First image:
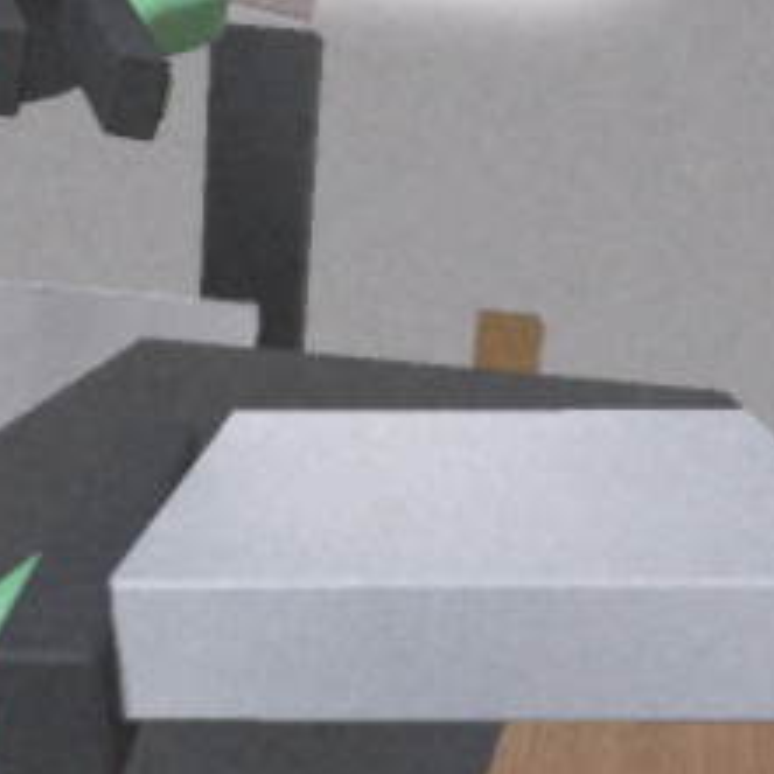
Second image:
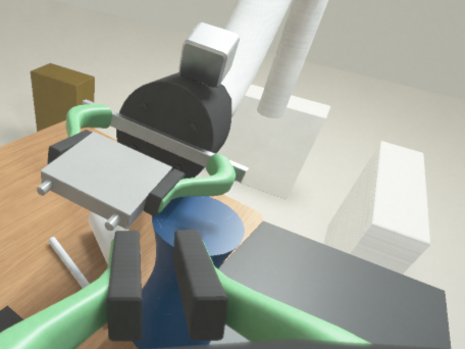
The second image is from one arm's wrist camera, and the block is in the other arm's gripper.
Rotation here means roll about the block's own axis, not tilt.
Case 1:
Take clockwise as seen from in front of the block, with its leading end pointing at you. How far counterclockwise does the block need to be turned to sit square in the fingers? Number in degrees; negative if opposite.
0
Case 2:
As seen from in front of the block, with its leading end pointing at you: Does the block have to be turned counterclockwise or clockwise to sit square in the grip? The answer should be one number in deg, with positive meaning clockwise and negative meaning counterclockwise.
0
